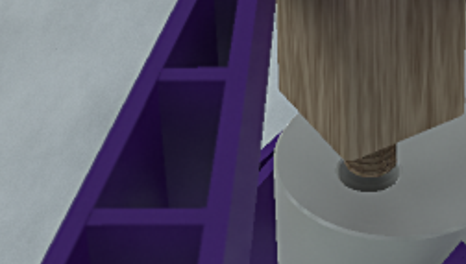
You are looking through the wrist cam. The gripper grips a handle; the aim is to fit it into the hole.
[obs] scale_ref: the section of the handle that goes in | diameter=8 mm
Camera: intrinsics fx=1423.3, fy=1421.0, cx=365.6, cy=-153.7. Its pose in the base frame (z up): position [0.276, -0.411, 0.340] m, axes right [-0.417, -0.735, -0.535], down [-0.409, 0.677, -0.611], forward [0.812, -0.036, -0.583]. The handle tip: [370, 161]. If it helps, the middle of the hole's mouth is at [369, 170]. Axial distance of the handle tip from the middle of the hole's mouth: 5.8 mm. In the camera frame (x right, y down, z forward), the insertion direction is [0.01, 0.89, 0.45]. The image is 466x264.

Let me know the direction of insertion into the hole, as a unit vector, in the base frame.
[0.00, 0.58, -0.81]

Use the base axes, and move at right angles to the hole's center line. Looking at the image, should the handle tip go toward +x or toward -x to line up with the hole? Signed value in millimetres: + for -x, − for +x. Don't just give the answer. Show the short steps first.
Move to the right ≈ -0.2 mm, along [-0.42, -0.74, -0.53]
Move further from the camera ≈ 5.0 mm, along [0.91, -0.34, -0.24]
x: -0.2 × -0.42 + 5.0 × 0.91 = 4.6 mm
=> -4.6

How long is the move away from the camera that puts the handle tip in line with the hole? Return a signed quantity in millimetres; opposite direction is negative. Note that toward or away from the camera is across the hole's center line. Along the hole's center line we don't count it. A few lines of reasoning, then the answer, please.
Tip at [370, 161], hole at [369, 170]
Gap along the axis ≈ 5.8 mm
Pushed straight in, it lands at [370, 191]
Its miss has a component of 21.7 px nearer to the camera
Scale that way ≈ 4.35 px/mm
Offset = 21.7 / 4.35 = 5.0 mm
=> 5.0

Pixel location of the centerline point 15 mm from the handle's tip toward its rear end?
[370, 79]

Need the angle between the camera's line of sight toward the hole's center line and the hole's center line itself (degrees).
50

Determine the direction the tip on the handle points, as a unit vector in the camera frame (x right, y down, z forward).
[0.01, 0.88, 0.47]
